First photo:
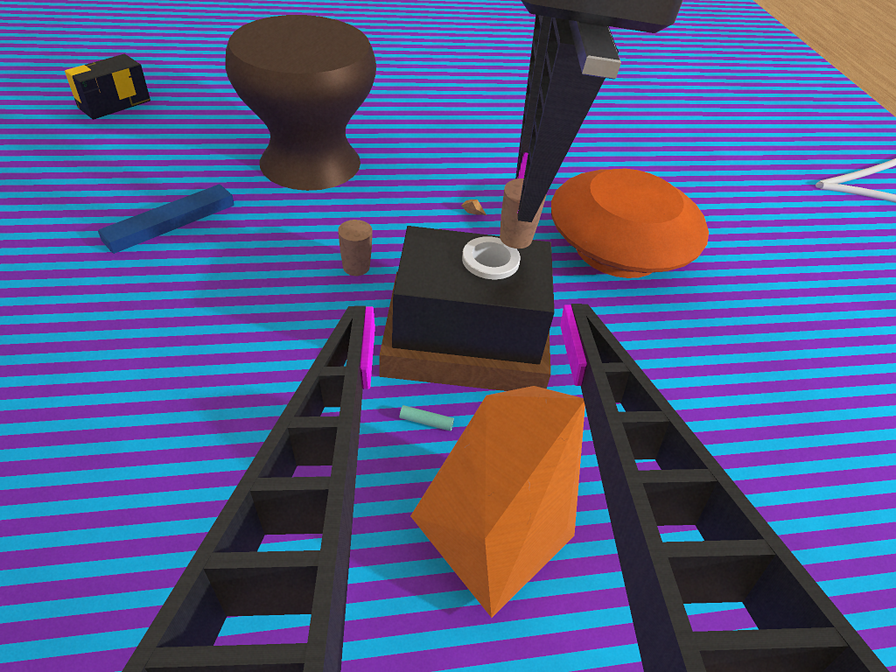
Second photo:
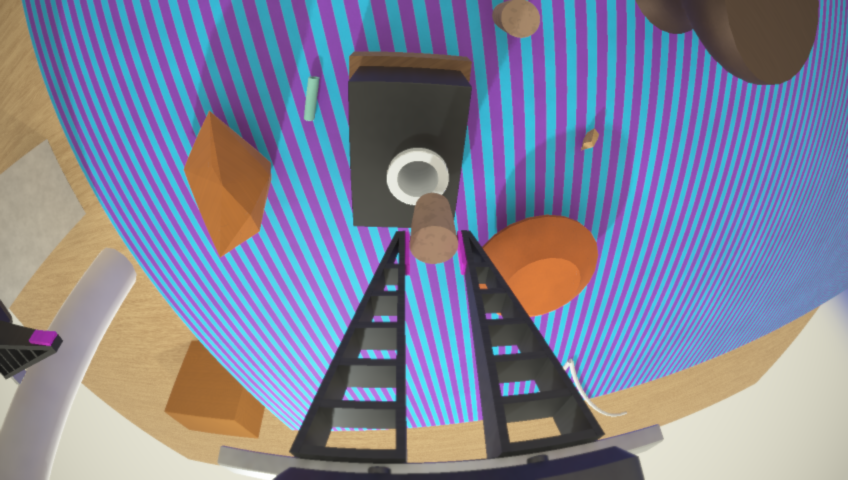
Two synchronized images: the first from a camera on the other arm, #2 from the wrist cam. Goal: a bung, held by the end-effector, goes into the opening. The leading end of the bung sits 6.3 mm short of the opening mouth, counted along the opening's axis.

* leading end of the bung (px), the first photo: (515, 237)
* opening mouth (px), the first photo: (491, 254)
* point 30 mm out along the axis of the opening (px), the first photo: (499, 205)
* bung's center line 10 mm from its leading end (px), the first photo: (519, 222)
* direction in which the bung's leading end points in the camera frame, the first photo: [-0.08, 0.67, 0.74]
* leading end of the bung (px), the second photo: (432, 207)
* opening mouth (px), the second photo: (417, 179)
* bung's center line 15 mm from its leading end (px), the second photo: (433, 226)
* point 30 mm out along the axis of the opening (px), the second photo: (419, 215)
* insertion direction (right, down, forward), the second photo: [-0.04, -0.62, 0.78]
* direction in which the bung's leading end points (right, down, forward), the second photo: [0.00, -0.62, 0.78]
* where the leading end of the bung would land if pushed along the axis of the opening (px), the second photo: (431, 200)
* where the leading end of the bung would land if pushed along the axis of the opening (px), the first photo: (514, 247)

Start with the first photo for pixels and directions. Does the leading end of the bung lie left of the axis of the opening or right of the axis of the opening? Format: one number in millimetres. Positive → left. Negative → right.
-10.6

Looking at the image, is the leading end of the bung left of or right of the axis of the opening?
right

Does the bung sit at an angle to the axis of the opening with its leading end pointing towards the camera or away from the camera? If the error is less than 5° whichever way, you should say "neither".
neither

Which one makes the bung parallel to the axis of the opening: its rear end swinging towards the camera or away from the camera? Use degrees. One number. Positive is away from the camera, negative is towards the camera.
2

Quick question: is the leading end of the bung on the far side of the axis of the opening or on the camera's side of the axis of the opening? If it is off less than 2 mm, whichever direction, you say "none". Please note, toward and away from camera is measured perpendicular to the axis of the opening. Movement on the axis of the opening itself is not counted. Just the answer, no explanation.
far side

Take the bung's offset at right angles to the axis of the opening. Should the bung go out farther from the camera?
No

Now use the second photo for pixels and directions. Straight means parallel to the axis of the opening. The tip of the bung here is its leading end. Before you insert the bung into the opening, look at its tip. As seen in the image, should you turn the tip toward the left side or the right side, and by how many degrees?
The left side, 2 degrees

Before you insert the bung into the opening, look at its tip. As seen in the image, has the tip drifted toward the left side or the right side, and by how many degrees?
The right side, 2 degrees
